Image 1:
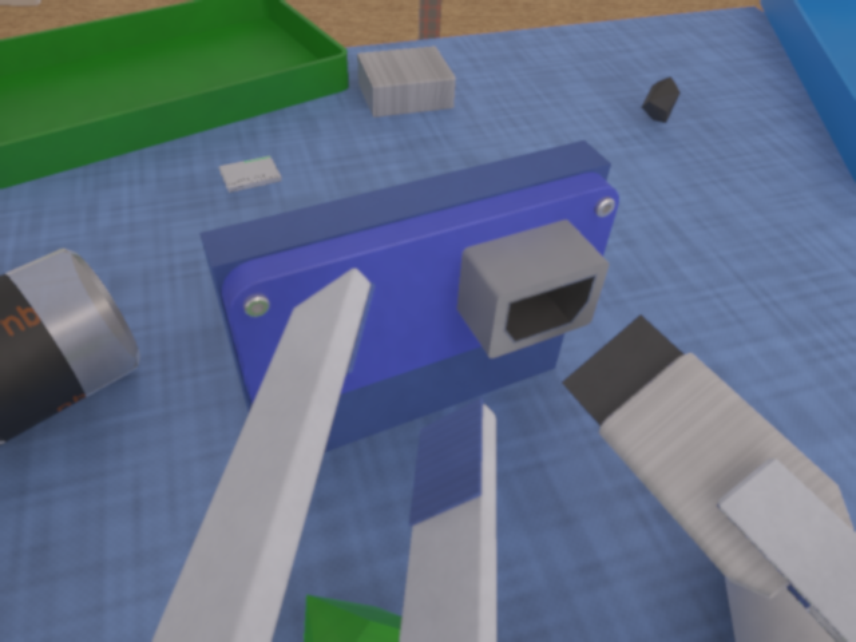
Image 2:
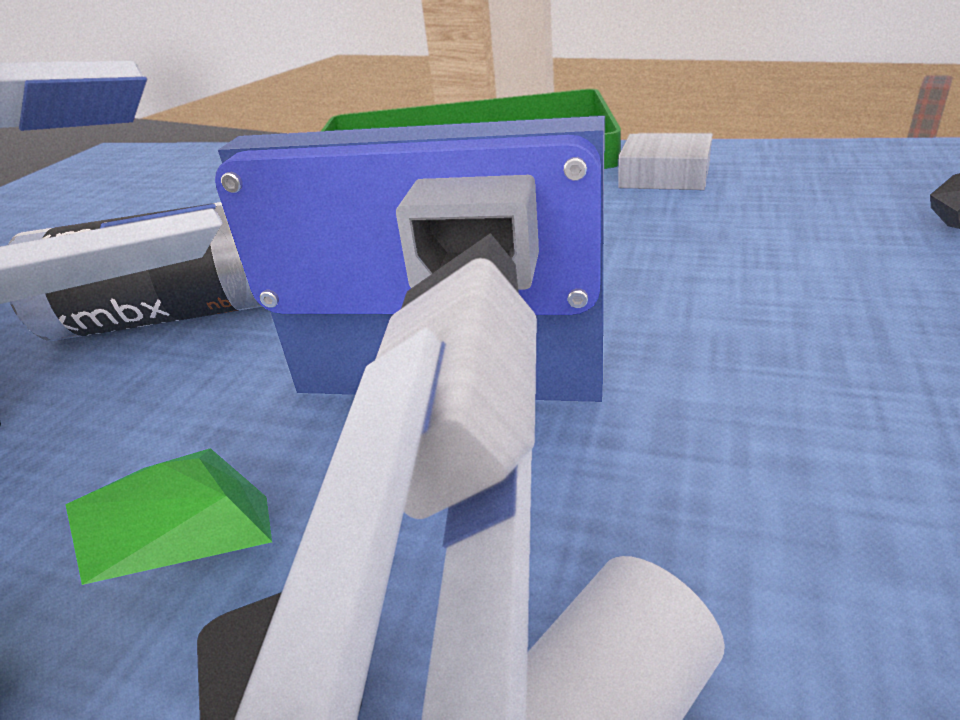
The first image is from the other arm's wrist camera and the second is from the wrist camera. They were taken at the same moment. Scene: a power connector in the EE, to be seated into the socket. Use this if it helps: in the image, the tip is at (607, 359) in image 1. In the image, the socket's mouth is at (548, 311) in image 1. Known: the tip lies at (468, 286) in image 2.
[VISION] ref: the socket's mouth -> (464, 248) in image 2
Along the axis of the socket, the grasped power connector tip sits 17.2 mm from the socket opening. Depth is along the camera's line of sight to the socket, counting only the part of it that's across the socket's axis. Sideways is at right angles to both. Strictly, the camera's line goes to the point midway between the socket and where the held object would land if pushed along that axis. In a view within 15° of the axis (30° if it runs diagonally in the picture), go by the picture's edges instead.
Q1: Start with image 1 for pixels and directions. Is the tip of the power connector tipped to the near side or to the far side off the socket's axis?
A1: Near side
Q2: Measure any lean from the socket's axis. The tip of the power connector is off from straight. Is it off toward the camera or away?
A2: toward
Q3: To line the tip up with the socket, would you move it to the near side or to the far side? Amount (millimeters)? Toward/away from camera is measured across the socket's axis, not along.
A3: 3 mm to the near side
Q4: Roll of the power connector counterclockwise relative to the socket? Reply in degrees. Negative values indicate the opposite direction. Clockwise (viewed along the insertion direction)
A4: +32.4
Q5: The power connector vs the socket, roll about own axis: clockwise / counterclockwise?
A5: Counterclockwise
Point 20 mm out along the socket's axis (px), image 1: (599, 373)
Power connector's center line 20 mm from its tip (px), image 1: (674, 427)
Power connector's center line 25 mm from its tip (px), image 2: (455, 358)
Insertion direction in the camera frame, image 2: [0.17, -0.58, 0.80]
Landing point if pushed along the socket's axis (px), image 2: (483, 249)
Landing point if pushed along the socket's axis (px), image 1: (563, 306)
